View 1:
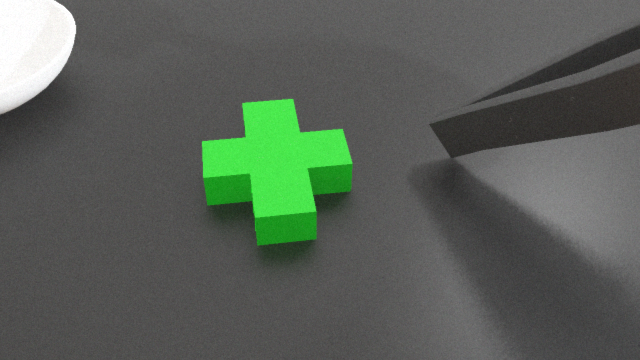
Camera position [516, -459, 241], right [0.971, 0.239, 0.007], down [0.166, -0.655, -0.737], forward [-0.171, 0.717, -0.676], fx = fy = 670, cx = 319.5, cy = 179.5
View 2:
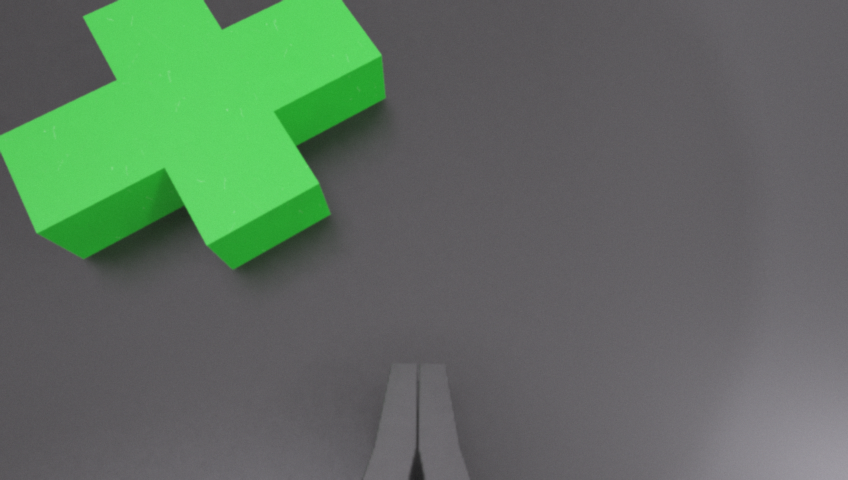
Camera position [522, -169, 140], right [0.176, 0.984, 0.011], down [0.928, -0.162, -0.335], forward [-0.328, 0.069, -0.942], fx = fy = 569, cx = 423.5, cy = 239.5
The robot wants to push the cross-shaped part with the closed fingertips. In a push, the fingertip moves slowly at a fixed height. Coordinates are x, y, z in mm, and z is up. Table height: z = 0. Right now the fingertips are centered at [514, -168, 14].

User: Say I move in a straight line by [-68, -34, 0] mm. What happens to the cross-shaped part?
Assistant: It slides along with almost no turn.

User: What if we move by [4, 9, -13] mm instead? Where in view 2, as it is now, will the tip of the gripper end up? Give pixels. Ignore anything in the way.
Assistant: [456, 419]

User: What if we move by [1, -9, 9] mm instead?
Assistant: [371, 415]

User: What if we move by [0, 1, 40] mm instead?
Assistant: [426, 386]

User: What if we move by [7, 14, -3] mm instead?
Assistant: [488, 427]
